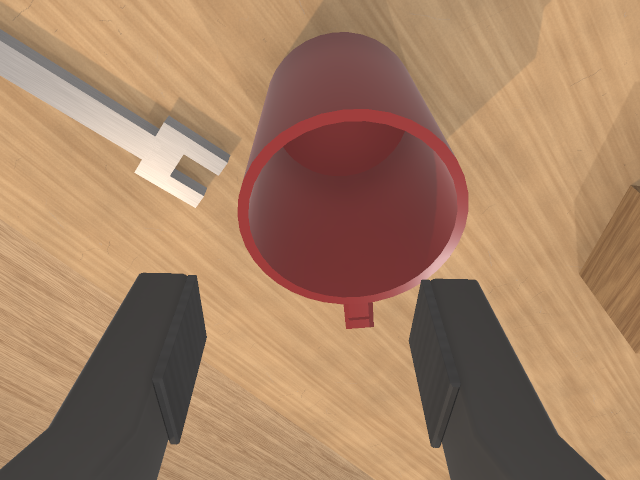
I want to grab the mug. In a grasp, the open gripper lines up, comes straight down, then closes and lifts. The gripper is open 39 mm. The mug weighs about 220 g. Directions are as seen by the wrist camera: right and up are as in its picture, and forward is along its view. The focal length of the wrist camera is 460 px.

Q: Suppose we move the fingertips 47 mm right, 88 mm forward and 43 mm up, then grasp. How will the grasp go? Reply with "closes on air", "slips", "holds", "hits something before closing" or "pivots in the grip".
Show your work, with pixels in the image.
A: Open fingertips: [388, 158] and [491, 161]
Their height above the table: 64 mm
Way in: clear.
The fingers overlap it by 34 mm from their tips.
Width at the pads: 6 mm
Once gripped, the pads press on it about 10° from head-on.
Weight: about 220 g
Center of mass: [345, 162], 36 mm horizontally from the middle of where it's gripped
The pads can hold that.
Answer: holds
